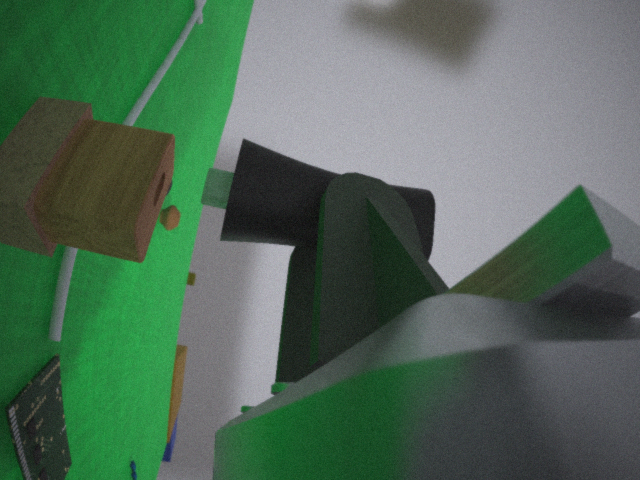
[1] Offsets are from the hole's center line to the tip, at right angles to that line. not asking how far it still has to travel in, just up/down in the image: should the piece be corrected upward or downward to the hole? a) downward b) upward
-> a
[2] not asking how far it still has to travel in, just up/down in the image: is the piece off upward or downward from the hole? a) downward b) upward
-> b
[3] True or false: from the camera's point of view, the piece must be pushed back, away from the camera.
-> True
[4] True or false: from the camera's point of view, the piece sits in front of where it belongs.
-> True
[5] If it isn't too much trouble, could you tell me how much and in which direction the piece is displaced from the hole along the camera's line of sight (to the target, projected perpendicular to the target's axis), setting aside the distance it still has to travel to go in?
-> 5.0 mm toward the camera
